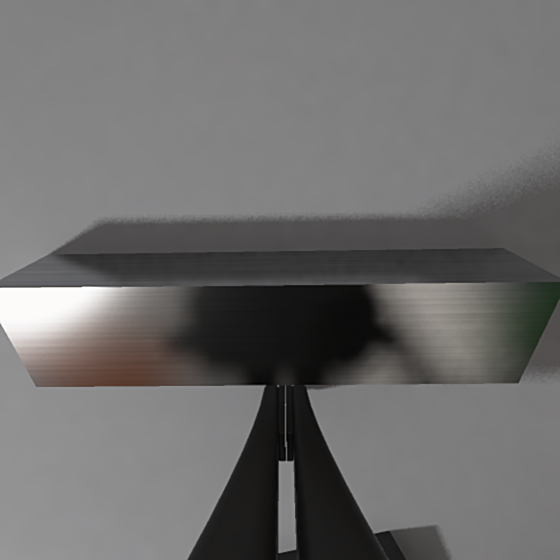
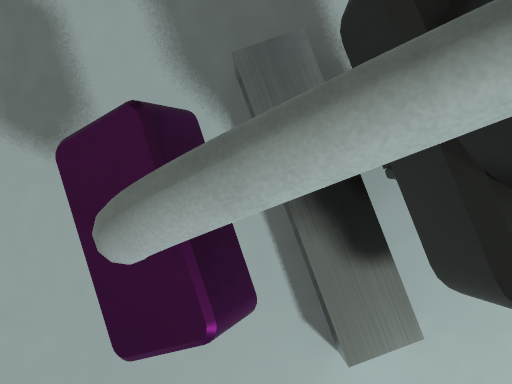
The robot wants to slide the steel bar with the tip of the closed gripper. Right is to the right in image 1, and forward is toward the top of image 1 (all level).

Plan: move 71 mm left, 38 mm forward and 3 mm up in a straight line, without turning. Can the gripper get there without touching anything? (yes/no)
no
